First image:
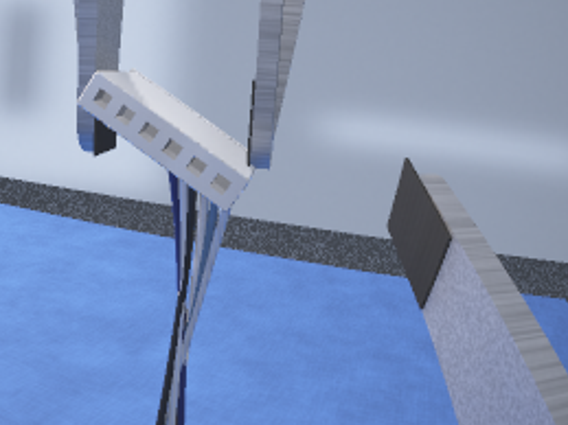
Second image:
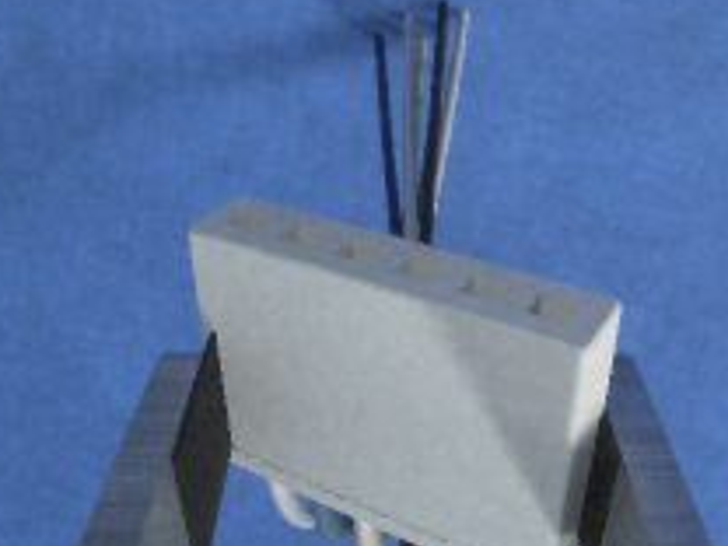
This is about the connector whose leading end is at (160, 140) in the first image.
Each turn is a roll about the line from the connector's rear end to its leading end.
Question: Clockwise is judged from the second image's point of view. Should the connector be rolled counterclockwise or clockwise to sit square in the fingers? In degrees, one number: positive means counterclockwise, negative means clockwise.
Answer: 30.8

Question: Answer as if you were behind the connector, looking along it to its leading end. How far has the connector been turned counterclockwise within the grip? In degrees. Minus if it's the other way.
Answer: 30.8

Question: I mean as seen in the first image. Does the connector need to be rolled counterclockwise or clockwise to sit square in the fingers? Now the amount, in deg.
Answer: Counterclockwise, 30.8°
